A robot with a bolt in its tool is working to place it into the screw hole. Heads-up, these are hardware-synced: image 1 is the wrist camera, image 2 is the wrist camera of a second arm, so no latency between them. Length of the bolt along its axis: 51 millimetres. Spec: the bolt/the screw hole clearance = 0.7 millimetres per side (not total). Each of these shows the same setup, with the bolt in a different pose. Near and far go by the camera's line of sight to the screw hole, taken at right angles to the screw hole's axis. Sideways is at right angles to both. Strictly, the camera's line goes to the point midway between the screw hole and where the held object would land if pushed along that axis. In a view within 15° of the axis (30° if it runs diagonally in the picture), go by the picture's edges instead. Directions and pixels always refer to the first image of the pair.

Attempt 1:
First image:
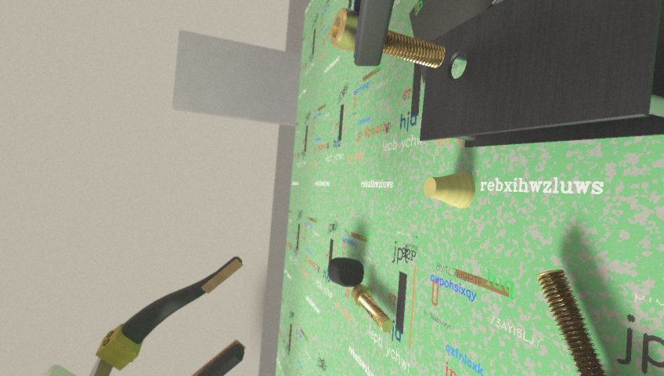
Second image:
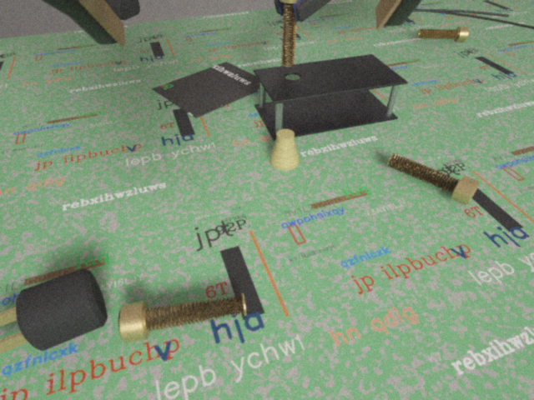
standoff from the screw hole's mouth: 8 mm

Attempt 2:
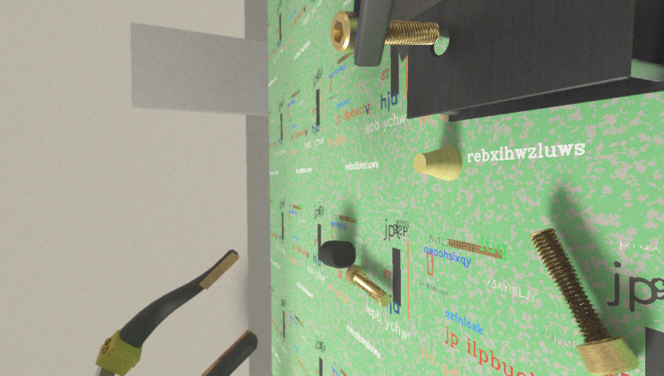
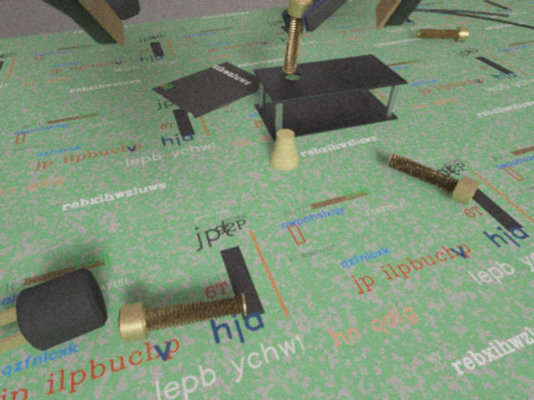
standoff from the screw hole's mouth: 3 mm

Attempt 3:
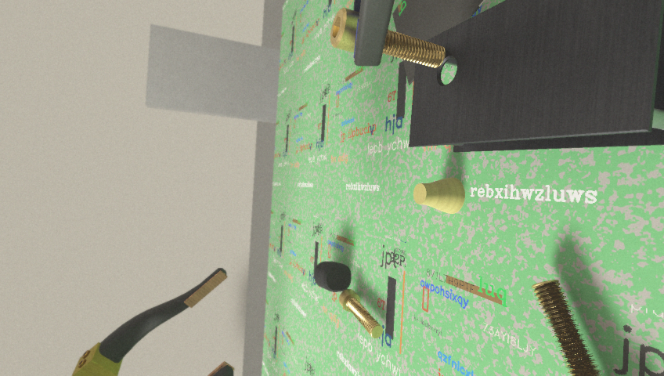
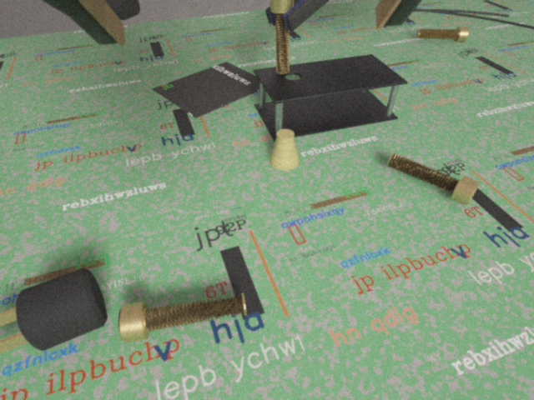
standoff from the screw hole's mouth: 1 mm

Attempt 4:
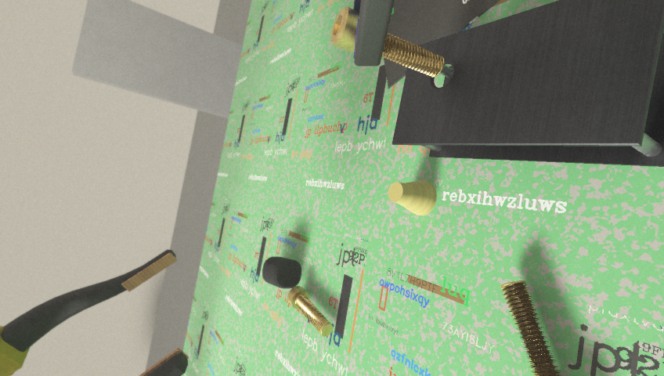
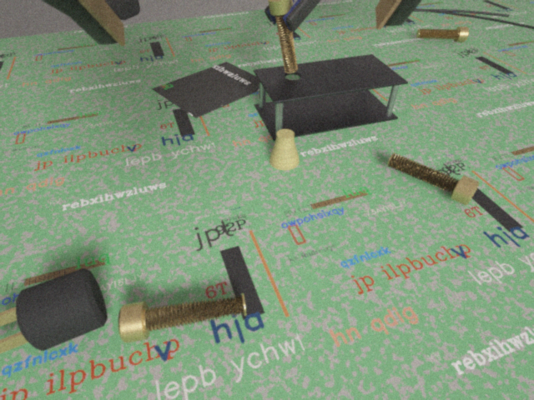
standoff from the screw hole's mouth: 3 mm

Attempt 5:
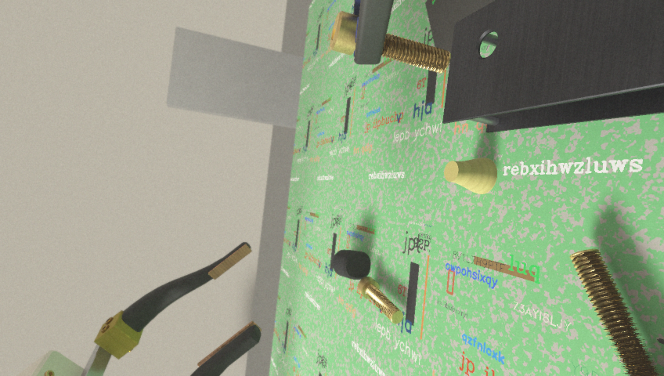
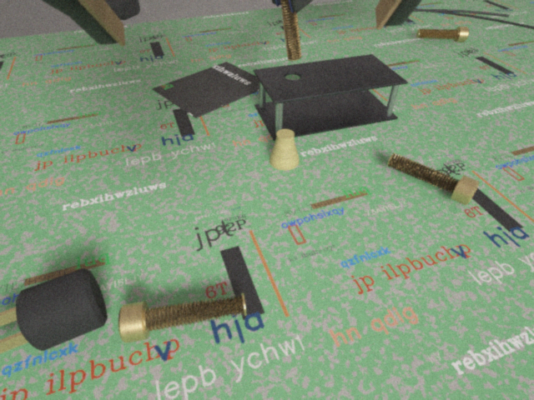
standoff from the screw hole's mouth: 18 mm

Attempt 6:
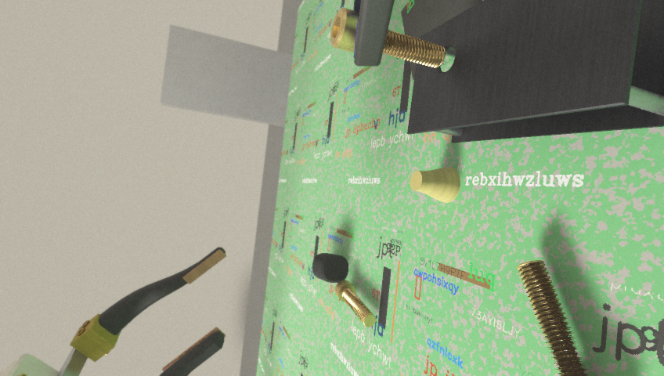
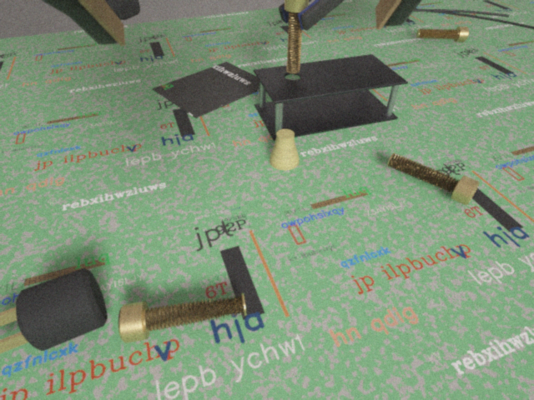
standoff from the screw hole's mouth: 4 mm
